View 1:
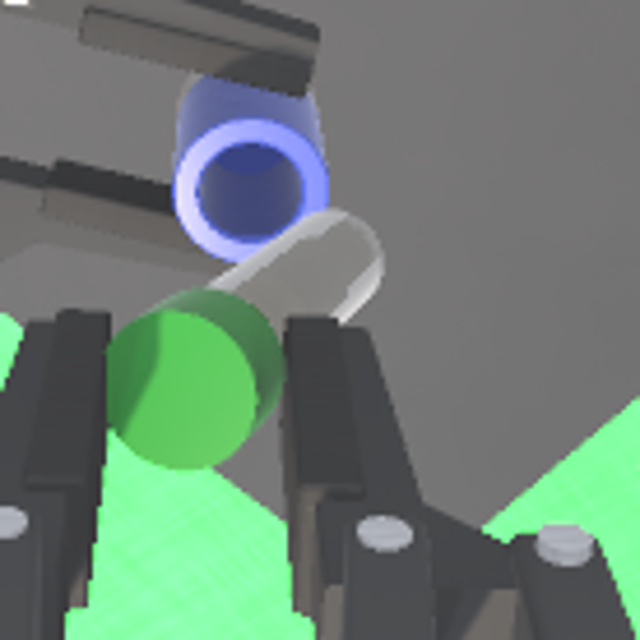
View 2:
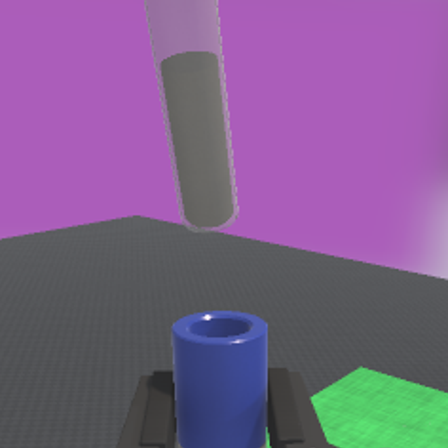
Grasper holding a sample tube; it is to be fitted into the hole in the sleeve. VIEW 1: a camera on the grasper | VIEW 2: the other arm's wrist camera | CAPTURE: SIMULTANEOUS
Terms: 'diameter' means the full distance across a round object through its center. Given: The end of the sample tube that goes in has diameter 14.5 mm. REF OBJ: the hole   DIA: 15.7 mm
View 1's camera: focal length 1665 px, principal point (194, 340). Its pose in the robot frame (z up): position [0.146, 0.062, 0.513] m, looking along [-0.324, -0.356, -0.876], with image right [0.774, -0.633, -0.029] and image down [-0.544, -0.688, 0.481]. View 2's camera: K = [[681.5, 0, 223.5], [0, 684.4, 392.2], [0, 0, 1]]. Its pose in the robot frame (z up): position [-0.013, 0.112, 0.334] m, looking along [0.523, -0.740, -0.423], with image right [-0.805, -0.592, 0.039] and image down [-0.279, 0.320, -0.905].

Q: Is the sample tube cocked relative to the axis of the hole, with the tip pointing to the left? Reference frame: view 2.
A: No
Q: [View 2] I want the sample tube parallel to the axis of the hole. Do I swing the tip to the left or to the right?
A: Left
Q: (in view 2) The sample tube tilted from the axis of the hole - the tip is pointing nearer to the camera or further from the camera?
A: Further
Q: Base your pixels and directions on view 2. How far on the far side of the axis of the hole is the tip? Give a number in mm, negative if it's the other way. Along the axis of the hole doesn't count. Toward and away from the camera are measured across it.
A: +11.3
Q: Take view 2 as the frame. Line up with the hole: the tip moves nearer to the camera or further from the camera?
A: Nearer
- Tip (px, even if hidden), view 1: (334, 259)
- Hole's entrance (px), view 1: (251, 192)
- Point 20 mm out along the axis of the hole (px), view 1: (253, 241)
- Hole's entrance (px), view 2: (219, 325)
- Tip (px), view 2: (209, 218)
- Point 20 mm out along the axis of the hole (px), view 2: (217, 245)
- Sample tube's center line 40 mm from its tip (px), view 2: (187, 50)
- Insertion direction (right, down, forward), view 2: [0.02, 0.91, 0.42]
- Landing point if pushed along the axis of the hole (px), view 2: (212, 311)
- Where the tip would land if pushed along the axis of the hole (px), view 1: (324, 198)
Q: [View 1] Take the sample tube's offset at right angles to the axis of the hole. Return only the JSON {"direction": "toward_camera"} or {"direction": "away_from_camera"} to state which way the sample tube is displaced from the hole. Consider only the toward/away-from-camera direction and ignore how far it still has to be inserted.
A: {"direction": "away_from_camera"}
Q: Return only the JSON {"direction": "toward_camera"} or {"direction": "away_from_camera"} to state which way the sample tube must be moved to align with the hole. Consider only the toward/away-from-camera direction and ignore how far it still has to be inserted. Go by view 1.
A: {"direction": "toward_camera"}
